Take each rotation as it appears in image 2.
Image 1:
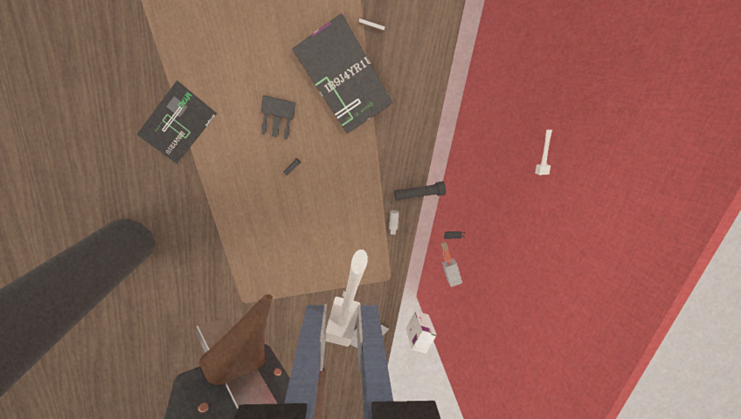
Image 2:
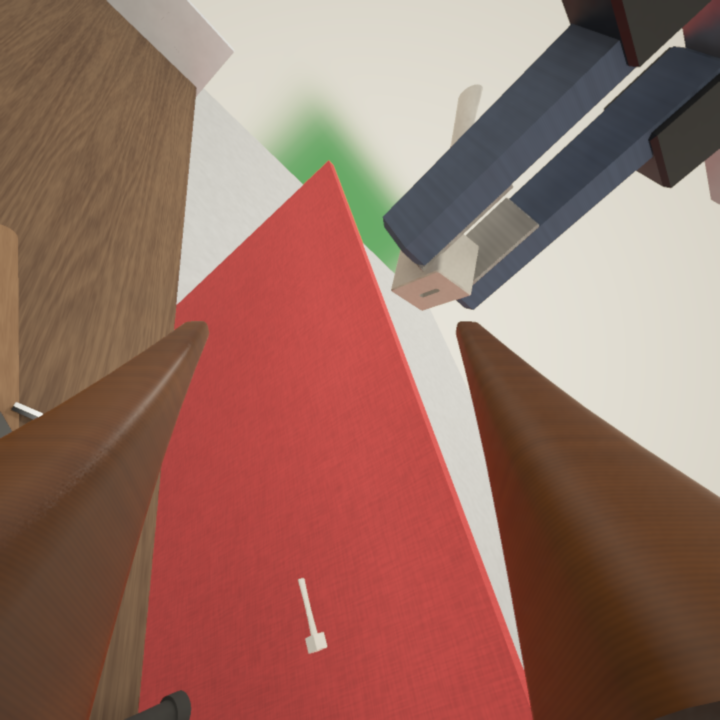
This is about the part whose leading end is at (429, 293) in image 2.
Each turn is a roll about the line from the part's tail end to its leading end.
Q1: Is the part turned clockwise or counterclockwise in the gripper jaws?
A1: counterclockwise
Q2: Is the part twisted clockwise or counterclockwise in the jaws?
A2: counterclockwise
